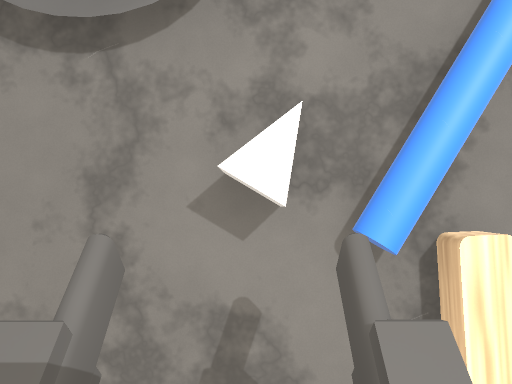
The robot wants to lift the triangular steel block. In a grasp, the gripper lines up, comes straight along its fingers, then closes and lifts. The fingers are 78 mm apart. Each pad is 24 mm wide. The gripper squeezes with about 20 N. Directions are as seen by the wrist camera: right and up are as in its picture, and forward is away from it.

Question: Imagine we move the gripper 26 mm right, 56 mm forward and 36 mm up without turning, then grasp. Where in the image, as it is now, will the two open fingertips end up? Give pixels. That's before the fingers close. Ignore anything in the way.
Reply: [212, 162] and [365, 162]

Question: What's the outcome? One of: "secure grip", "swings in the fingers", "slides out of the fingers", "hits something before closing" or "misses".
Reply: secure grip
